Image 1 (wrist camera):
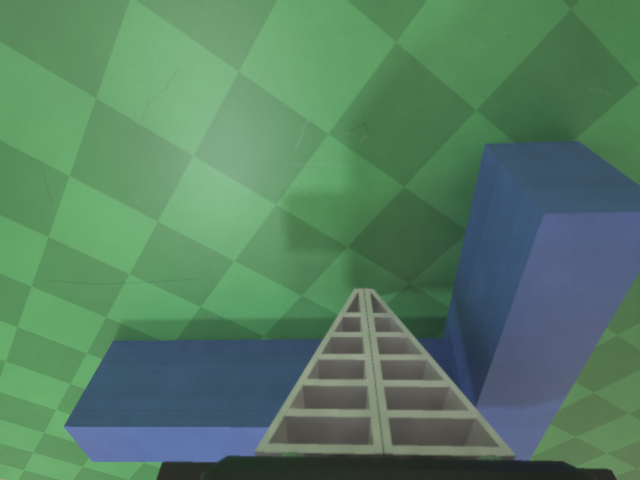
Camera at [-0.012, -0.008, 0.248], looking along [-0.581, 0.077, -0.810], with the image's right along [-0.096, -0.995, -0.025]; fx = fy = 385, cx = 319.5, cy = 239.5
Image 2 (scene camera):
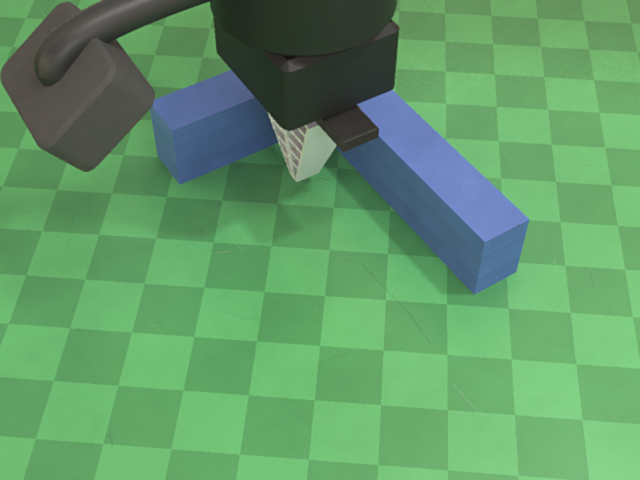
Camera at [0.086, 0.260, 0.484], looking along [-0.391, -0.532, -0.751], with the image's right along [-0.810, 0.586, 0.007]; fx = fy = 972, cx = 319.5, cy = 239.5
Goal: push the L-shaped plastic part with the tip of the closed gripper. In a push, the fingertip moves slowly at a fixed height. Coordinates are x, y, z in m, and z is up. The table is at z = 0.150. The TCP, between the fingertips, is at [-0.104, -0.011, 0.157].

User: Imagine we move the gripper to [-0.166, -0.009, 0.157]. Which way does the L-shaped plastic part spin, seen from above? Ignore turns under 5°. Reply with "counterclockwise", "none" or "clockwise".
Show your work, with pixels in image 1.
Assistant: The push goes from [362, 302] to [364, 407].
In image 1, it goes mostly down.
The center of mass is at [364, 369]. Projected to the push's height, it's at [362, 343].
The push's line passes through the center of mass.
Pushing down, through the center of mass, slides it with almost no turn.
Answer: none
